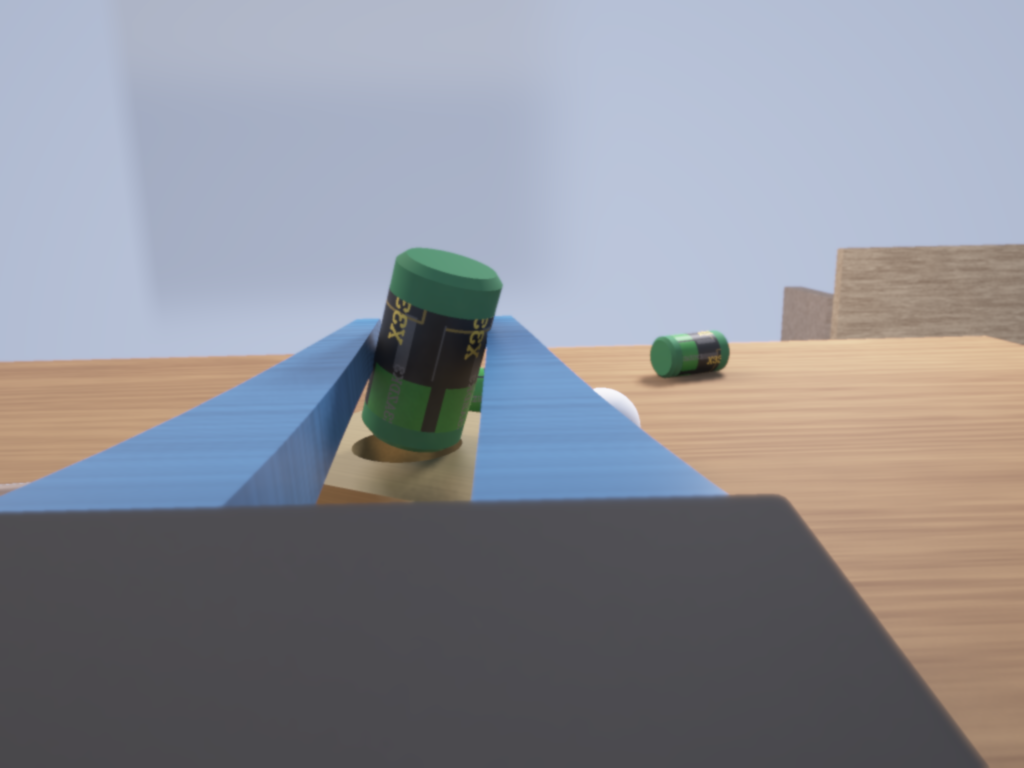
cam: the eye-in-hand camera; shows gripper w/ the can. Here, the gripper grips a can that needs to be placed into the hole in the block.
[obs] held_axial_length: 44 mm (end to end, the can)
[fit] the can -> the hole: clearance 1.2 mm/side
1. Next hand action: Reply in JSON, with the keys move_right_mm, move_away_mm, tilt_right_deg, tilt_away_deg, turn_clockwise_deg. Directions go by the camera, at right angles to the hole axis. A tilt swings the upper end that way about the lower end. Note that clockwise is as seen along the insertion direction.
{"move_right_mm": -0.9, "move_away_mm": 0.1, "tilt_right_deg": -15, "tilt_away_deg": 11, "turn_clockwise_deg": 0}

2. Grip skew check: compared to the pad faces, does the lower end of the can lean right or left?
left
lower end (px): (410, 430)
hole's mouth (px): (407, 444)
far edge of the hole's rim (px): (406, 428)
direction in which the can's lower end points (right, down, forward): [-0.27, 0.90, 0.35]
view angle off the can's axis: 64°
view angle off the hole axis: 72°
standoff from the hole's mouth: 3 mm
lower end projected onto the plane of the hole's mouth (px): (411, 444)
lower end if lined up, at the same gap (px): (406, 431)
